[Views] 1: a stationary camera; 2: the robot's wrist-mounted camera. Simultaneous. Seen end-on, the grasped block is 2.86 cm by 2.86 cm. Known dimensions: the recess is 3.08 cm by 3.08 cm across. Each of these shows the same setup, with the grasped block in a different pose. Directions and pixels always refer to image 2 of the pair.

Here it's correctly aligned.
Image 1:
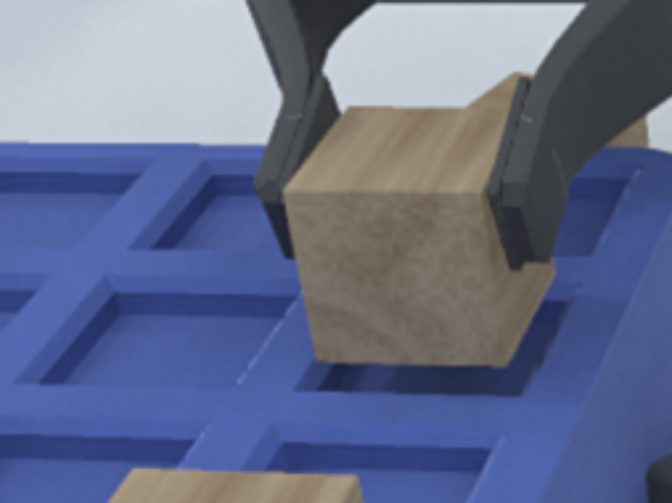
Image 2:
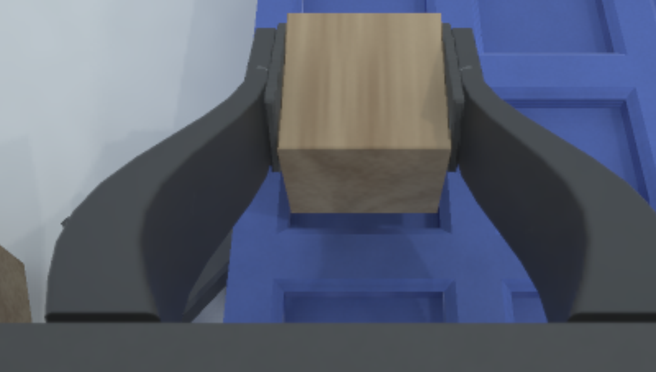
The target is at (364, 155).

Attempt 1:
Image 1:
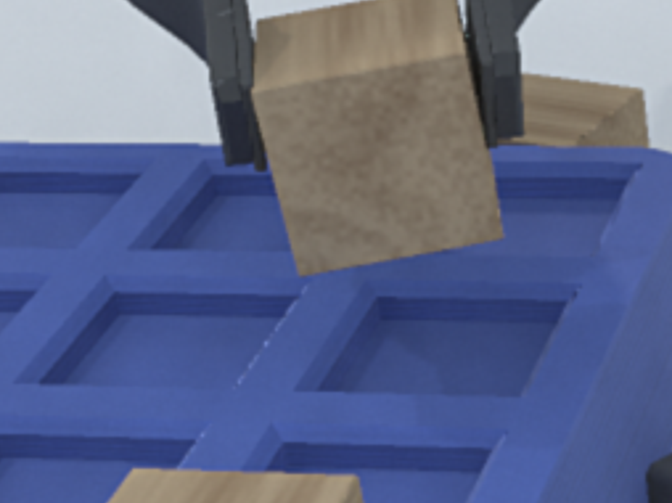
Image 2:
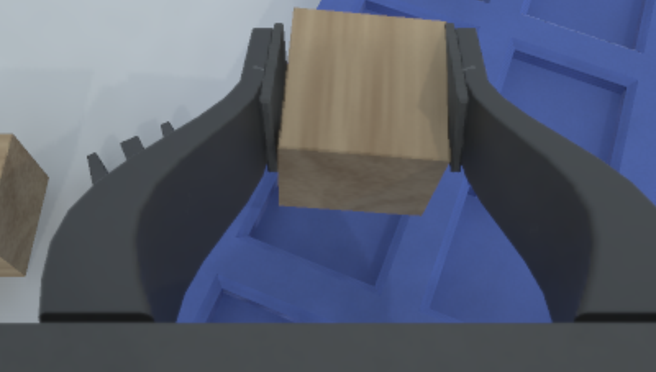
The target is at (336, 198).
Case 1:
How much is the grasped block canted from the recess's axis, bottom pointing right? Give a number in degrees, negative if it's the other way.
-3
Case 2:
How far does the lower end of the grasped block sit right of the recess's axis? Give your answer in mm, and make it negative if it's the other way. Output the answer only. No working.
3
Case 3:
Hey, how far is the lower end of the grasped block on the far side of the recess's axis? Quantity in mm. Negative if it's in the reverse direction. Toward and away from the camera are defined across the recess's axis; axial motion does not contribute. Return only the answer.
3
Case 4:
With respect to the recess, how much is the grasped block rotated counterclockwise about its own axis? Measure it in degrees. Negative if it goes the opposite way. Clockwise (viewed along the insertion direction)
19

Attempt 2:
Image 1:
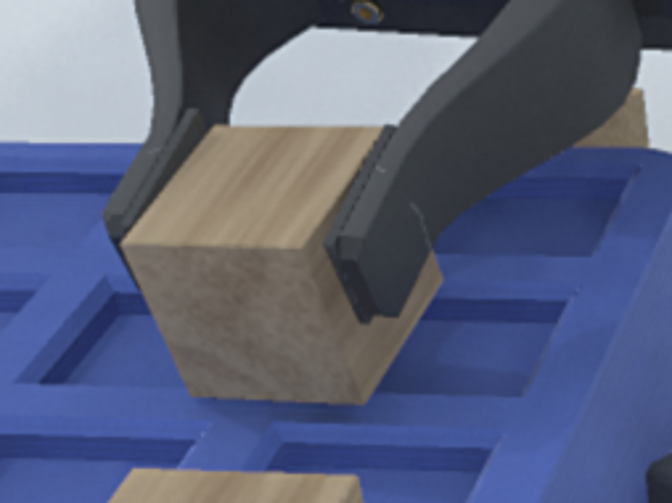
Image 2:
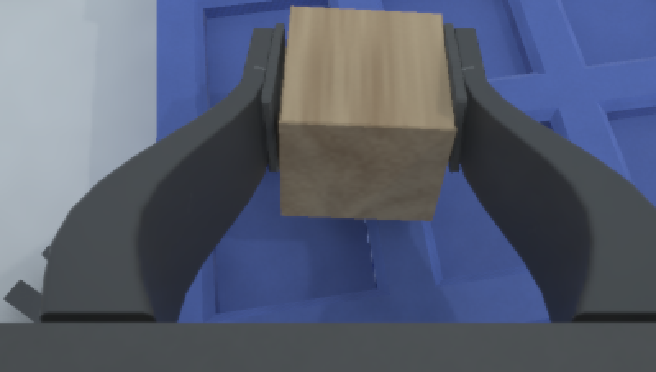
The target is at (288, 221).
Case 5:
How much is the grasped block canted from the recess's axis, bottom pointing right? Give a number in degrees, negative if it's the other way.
-6
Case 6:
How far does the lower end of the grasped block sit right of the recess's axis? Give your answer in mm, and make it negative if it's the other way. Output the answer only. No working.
15
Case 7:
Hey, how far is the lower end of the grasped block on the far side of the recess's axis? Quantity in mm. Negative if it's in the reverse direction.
10
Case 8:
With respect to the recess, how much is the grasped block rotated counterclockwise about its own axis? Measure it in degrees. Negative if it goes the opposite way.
-9

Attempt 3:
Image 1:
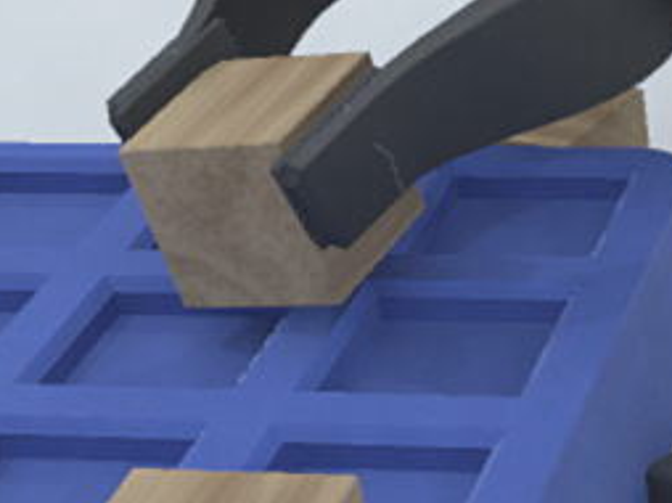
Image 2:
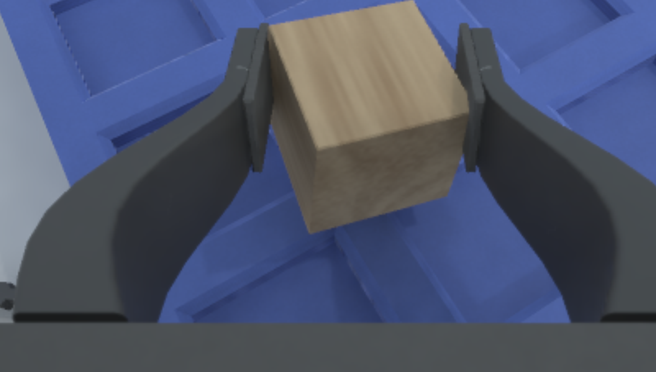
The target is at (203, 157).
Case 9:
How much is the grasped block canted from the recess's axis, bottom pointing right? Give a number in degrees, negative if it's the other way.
-8
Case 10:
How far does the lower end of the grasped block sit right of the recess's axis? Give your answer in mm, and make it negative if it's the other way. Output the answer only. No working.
30
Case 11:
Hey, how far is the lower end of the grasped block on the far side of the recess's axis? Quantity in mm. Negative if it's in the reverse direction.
-10
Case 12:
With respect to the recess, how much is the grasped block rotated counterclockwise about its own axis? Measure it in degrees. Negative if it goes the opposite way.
-11
